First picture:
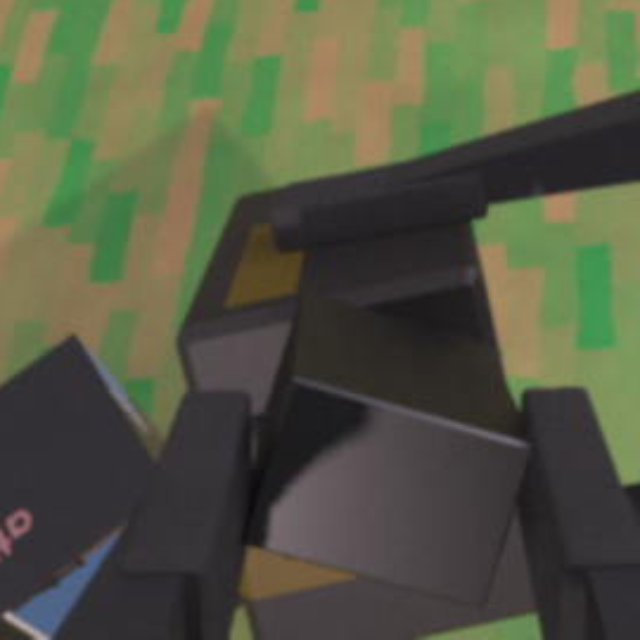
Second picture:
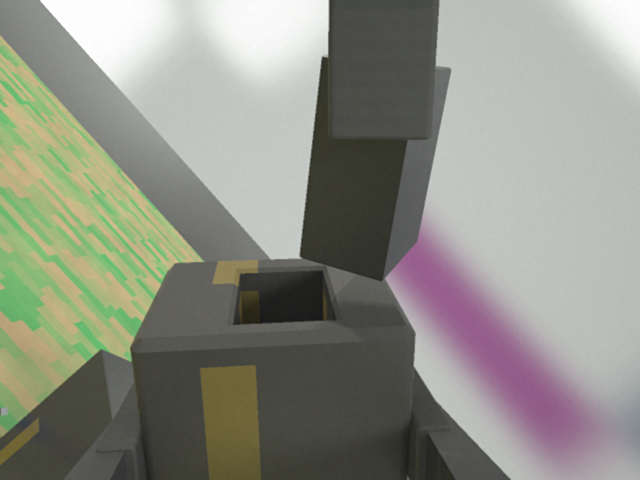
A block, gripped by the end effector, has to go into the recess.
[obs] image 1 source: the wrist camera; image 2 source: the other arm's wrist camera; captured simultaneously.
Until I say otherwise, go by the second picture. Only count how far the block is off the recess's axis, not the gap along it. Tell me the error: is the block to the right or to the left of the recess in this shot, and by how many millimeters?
To the right, 16.9 millimeters

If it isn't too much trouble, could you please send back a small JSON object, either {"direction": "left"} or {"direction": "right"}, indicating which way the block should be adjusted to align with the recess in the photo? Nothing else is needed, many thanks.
{"direction": "left"}

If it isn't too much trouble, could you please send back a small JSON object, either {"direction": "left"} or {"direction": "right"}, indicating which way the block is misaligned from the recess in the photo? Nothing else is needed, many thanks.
{"direction": "right"}

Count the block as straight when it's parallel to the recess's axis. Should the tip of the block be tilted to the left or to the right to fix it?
The tip should be tilted to the right.

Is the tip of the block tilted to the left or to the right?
The tip is tilted to the left.

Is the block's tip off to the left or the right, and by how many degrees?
The left, 6.9°

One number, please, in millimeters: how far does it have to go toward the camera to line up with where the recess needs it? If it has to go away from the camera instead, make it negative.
-2.4 mm

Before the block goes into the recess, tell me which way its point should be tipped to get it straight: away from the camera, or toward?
Toward

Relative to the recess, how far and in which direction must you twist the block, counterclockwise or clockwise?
Twist it 29.9° counterclockwise.

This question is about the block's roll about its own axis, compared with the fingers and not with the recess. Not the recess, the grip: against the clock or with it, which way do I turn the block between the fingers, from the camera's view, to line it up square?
against

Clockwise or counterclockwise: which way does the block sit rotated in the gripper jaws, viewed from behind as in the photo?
Clockwise
